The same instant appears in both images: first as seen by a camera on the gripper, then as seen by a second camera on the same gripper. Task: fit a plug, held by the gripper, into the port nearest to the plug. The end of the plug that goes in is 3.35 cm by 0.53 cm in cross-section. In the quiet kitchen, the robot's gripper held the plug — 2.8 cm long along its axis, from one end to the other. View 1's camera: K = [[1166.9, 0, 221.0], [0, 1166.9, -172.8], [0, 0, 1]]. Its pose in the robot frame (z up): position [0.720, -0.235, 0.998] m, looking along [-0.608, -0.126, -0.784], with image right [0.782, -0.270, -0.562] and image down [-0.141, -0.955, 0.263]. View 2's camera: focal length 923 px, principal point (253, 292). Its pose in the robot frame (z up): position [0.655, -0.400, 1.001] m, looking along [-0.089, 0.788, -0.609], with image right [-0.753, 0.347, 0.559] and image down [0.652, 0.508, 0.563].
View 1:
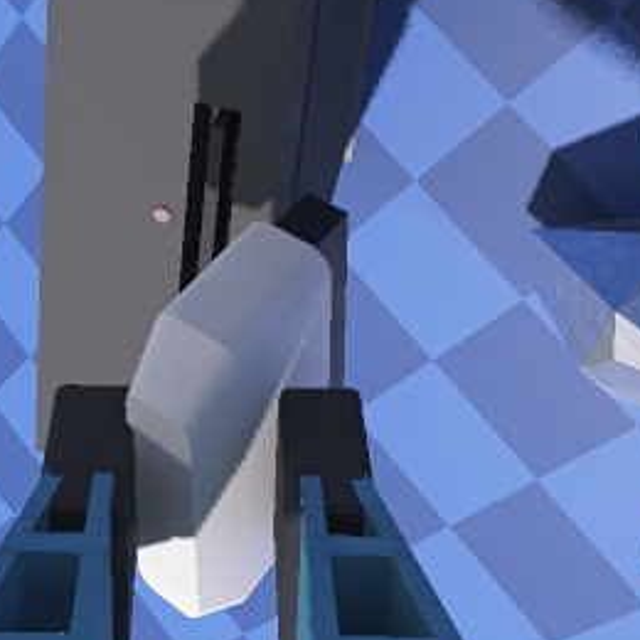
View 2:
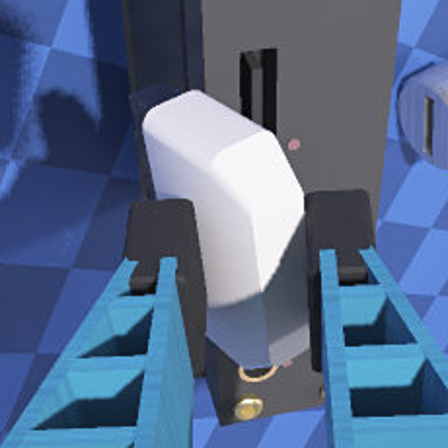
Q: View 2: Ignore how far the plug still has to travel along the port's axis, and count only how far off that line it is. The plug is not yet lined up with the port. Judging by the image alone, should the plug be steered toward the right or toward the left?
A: Toward the right
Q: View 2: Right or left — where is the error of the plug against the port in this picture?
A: Left
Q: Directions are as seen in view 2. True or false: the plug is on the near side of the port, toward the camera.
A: True
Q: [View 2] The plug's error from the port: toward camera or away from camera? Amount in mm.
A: Toward camera, 5.6 mm.
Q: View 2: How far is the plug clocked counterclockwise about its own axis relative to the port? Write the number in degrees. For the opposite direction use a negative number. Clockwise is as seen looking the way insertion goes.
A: 4
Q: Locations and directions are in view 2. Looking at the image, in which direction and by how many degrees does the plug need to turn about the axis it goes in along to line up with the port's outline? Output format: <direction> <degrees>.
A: clockwise 4
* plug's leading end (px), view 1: (326, 318)
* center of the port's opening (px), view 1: (207, 224)
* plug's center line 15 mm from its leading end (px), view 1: (246, 412)
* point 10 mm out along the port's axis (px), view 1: (182, 281)
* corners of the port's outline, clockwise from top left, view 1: (194, 101), (241, 112), (218, 338), (175, 326)
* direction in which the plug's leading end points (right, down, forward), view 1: [0.61, -0.34, 0.72]
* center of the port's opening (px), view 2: (258, 148)
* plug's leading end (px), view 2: (165, 191)
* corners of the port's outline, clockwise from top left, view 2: (239, 52), (277, 47), (274, 230), (242, 236)
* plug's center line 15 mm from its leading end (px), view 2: (225, 236)
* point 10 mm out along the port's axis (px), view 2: (276, 185)
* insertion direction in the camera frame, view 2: [-0.26, -0.66, 0.71]
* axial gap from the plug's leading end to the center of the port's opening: 8.7 mm
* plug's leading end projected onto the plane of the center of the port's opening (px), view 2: (154, 158)
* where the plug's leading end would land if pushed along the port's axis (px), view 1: (339, 265)
